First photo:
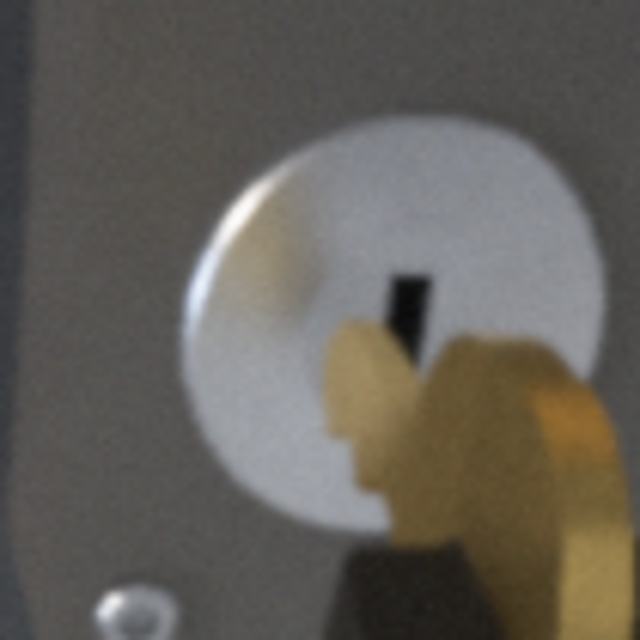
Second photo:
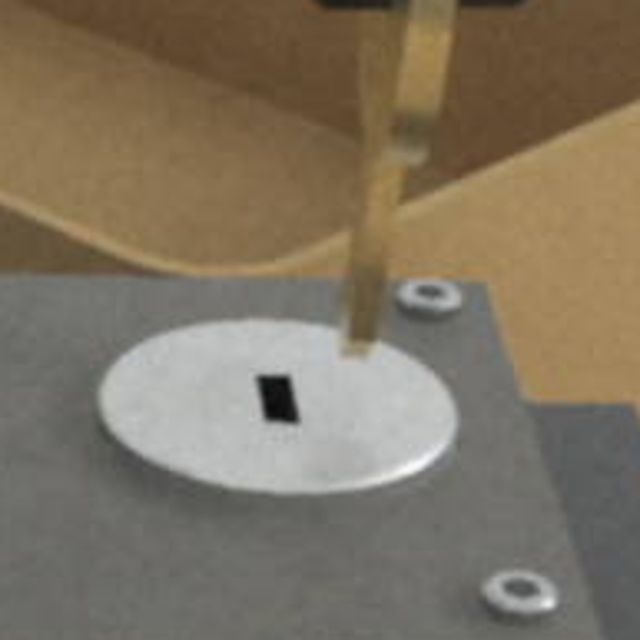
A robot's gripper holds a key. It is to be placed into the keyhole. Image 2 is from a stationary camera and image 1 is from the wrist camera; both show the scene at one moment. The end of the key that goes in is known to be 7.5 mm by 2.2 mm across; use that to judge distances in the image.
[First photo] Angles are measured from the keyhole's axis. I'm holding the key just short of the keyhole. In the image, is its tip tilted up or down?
Down

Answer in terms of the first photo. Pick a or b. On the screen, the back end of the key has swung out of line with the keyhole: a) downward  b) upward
b

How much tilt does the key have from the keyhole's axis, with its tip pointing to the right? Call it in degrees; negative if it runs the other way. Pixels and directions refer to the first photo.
+3

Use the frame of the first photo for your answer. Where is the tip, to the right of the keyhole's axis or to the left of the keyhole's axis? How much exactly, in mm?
5.5 mm left

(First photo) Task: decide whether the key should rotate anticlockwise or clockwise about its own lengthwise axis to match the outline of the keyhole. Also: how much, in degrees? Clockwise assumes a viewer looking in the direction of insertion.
1 degree anticlockwise

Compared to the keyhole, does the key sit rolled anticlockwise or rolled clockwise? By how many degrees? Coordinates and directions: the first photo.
1 degree clockwise

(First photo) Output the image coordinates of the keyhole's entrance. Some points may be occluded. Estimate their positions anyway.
x=403, y=335

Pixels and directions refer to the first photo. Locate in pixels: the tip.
x=341, y=362

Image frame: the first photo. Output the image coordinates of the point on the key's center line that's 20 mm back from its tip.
x=433, y=508

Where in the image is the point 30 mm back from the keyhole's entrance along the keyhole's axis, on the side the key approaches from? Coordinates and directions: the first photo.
x=583, y=585

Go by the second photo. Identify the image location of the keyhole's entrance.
x=277, y=399

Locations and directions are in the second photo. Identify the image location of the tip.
x=352, y=351

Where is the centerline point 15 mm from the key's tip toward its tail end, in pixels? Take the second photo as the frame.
x=378, y=180

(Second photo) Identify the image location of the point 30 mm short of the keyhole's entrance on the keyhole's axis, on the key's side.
x=304, y=43

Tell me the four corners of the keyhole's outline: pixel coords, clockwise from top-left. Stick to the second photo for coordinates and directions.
x=254, y=374, x=290, y=375, x=301, y=424, x=264, y=423

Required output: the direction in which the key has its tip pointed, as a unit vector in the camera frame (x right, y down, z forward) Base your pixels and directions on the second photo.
[-0.11, 0.86, 0.50]

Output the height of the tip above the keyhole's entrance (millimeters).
4.5

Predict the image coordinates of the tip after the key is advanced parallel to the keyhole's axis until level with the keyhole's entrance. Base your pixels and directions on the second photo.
x=347, y=401

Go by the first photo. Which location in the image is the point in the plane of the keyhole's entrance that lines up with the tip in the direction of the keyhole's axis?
x=321, y=331
